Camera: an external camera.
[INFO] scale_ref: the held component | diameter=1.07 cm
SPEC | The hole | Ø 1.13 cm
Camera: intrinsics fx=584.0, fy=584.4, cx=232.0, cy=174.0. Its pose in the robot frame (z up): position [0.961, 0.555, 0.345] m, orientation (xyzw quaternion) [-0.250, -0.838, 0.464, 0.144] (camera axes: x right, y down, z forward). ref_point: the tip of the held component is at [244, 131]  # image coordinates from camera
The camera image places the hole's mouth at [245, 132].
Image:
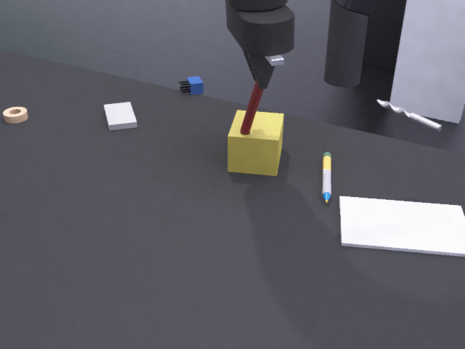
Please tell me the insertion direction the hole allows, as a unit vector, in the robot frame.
[0.00, 0.00, -1.00]
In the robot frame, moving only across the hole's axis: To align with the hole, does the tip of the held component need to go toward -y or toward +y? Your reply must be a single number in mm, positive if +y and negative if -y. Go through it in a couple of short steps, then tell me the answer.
Move to the right ≈ 0.6 mm, along [-0.82, 0.58, 0.00]
Move further from the camera ≈ 0.8 mm, along [-0.58, -0.82, 0.00]
y: 0.6 × 0.58 + 0.8 × -0.82 = -0.3 mm
=> -0.3
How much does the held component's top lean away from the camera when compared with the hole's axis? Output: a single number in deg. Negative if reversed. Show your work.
If it were straight, the held component would be seen about 62° from end-on
It's seen about 61° from end-on
Its top leans 62 - 61 = 1° nearer to the camera, so its tip points further from the camera
=> -1
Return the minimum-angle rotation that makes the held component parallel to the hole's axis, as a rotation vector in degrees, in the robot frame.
[10, 11, 0]
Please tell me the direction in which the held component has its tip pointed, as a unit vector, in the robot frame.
[0.18, -0.17, -0.97]
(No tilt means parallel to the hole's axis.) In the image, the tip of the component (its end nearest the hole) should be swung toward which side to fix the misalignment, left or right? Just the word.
right
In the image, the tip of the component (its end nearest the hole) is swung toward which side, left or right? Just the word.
left
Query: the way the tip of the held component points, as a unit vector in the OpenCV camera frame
[-0.26, 0.80, 0.55]
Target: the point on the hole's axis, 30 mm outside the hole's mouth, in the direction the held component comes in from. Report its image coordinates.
[245, 107]
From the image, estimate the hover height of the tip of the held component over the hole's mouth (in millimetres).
1.5
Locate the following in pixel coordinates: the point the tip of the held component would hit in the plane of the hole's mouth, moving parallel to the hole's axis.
[244, 132]
